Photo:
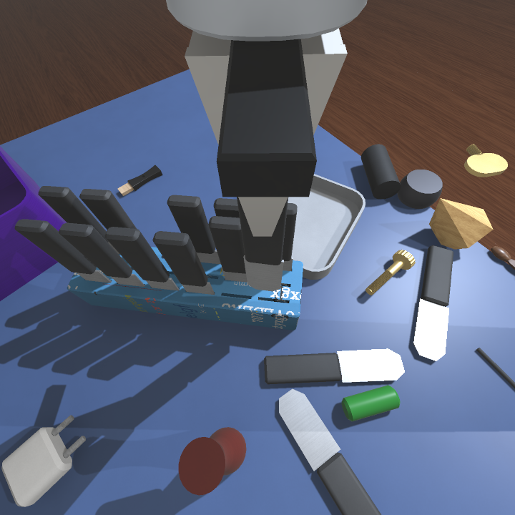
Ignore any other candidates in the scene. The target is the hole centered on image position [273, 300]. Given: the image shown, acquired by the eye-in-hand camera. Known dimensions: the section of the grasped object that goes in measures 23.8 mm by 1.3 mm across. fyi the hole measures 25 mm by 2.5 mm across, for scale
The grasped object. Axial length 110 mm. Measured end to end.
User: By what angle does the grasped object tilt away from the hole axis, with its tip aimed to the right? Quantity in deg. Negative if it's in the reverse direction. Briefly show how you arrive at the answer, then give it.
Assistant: Tip at (264, 289)
50 mm back along its center line: (263, 258)
If it were straight, that would be at (262, 255)
The difference has a component of 1.3 px to the right
At about 1.7 px/mm, that's 1.3 / 1.7 = 0.8 mm
Its rear end leans asin(0.8 / 50) = 1° that way, so its tip points to the left
Answer: -1
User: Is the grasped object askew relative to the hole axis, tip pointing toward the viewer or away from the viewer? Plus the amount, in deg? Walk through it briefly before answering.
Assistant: If it were straight, the grasped object would be seen about 24° from end-on
It's seen about 21° from end-on
Its rear end leans 24 - 21 = 3° toward the viewer, so its tip points away from the viewer
Answer: 3° away
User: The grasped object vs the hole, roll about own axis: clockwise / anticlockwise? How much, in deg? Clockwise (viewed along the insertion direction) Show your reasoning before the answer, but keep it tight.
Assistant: Across its tip, its midline runs from (255, 288) to (272, 291)
Matched to the hole, that would run from (255, 288) to (272, 290)
So it's rolled about 1° clockwise
Answer: 1° clockwise
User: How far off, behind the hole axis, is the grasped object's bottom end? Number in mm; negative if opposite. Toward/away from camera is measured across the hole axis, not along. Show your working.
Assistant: Tip at (264, 289), hole at (273, 300)
Gap along the axis ≈ 18.7 mm
Pushed straight in, it lands at (264, 299)
Its miss has a component of 0.9 px away from the viewer
Scale that way ≈ 1.18 px/mm
Offset = 0.9 / 1.18 = 0.8 mm
Answer: 0.8
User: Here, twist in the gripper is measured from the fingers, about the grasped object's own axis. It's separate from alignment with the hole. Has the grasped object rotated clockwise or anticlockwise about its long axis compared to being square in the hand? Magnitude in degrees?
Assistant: 8° clockwise
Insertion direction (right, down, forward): [0.06, 0.50, 0.86]
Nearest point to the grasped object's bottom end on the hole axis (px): (273, 290)
